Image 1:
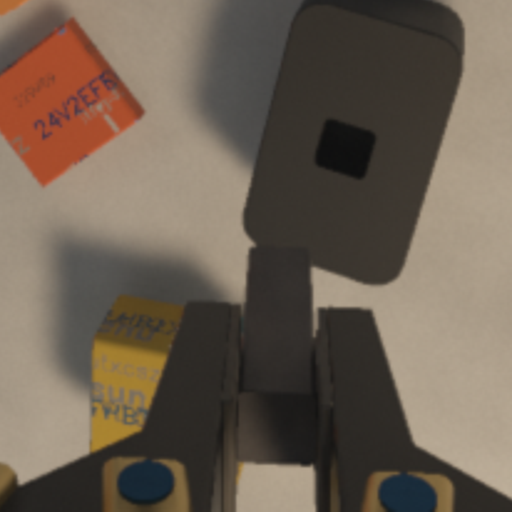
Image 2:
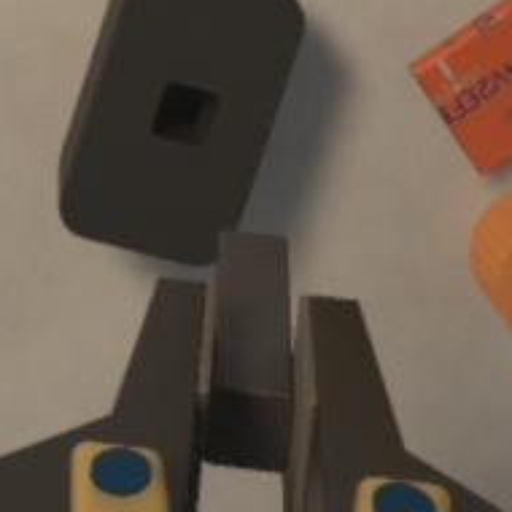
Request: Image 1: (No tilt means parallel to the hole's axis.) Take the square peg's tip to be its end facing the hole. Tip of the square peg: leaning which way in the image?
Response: Left
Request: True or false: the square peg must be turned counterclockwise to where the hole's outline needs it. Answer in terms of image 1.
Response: False
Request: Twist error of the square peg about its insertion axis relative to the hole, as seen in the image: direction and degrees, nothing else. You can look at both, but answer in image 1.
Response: counterclockwise 13°
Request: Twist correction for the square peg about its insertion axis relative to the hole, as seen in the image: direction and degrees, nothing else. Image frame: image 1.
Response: clockwise 13°
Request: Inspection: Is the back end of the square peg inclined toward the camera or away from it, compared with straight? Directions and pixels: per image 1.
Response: The back end is inclined 5° toward the camera.
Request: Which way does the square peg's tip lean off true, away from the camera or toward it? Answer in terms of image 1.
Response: Away
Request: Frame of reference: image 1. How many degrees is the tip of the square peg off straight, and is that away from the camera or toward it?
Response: 5°, away from the camera
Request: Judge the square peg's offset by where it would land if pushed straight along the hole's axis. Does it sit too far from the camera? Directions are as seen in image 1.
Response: No.
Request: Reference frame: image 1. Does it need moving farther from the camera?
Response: Yes.
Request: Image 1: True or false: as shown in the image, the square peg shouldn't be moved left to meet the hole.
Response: True
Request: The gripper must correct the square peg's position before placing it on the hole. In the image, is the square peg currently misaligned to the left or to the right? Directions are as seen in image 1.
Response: To the left
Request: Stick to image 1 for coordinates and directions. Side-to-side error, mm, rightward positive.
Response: -3.6 mm
